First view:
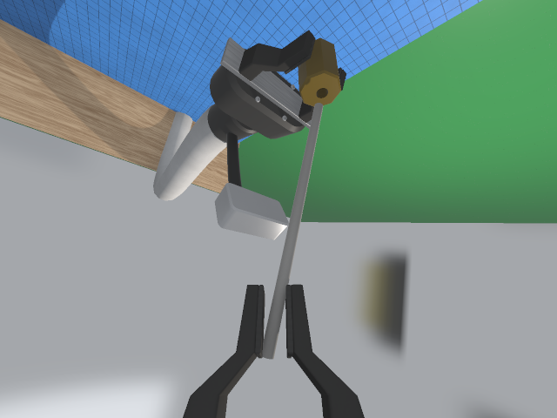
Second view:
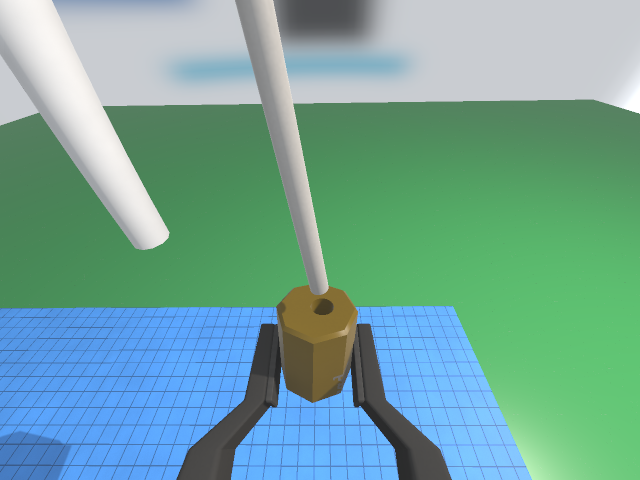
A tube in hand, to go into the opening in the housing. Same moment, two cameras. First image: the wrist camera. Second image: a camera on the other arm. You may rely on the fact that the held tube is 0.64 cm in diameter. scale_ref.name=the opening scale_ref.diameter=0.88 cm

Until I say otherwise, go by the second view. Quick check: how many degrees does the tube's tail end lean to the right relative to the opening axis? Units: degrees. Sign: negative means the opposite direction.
-10
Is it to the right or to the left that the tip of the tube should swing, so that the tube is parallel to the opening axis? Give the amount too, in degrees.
left, 10°
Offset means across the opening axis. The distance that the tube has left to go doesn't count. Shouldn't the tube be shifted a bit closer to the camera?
No
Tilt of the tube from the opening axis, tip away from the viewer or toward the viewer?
away
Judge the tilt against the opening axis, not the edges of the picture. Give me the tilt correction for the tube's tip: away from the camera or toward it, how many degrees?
Toward the camera, 8°
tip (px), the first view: (318, 106)
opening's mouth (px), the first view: (322, 93)
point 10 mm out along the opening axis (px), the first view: (323, 103)
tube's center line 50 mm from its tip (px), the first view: (307, 162)
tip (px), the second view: (319, 287)
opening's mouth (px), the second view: (322, 306)
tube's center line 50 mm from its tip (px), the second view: (285, 137)
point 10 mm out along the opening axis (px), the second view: (323, 285)
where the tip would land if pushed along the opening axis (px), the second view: (318, 312)
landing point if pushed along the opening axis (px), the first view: (317, 94)
